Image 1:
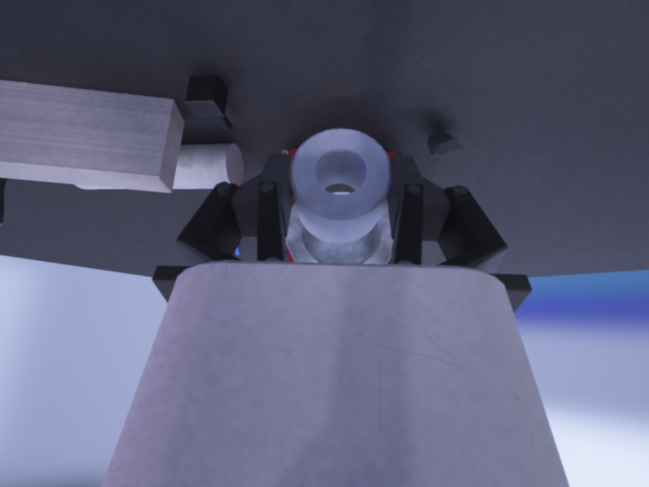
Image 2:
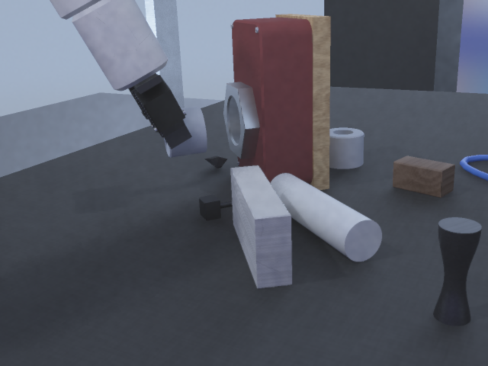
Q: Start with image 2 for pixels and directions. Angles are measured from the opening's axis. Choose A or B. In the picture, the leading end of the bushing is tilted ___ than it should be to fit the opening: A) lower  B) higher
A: B

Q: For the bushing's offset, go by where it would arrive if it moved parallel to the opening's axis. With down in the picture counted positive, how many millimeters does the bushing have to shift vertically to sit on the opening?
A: -4.5 mm

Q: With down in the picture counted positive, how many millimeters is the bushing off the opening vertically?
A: 4.5 mm
